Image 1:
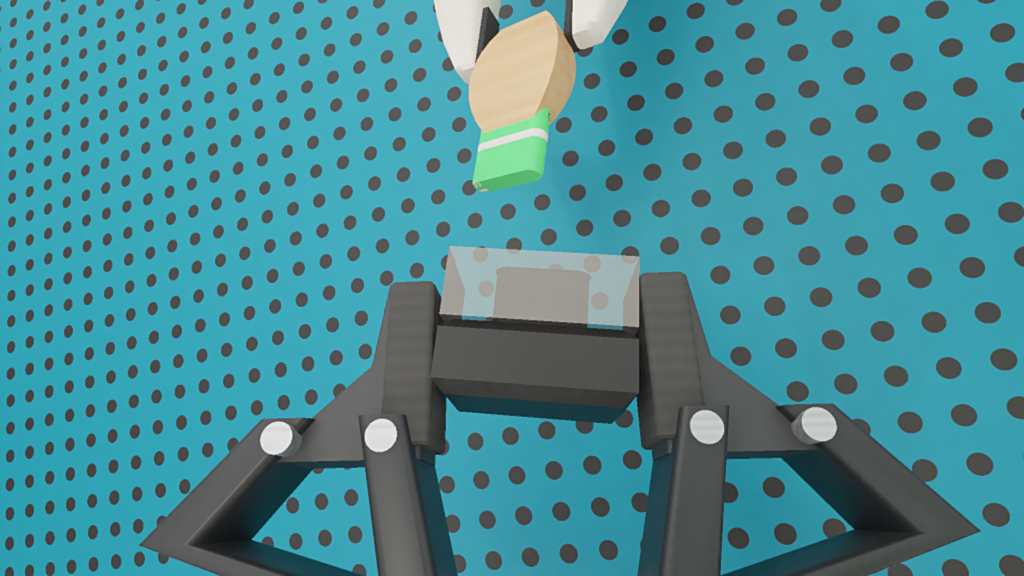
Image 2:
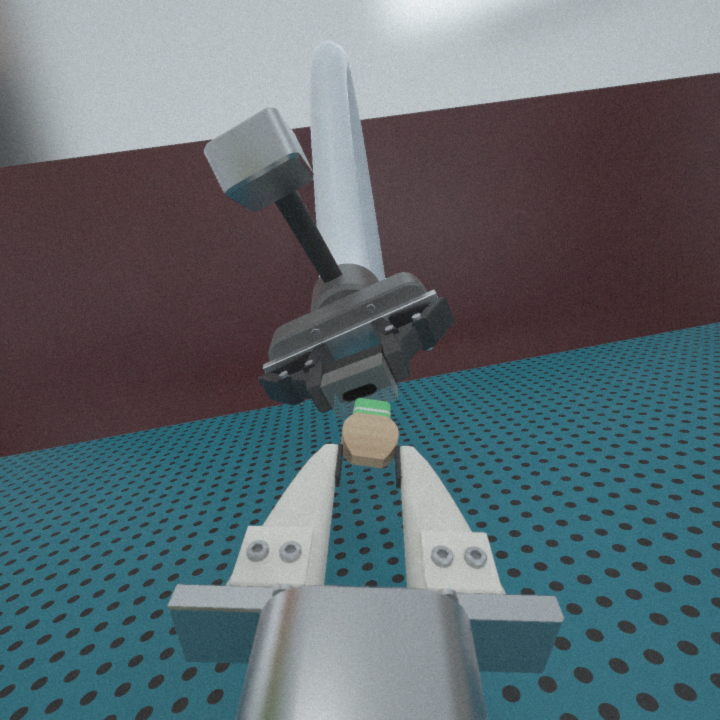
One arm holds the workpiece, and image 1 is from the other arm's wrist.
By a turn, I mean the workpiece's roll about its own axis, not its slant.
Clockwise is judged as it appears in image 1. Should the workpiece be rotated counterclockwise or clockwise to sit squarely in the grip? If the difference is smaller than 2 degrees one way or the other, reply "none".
clockwise

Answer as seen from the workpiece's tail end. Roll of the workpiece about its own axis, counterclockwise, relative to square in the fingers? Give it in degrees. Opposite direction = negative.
-6

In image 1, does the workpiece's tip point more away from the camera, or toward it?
toward
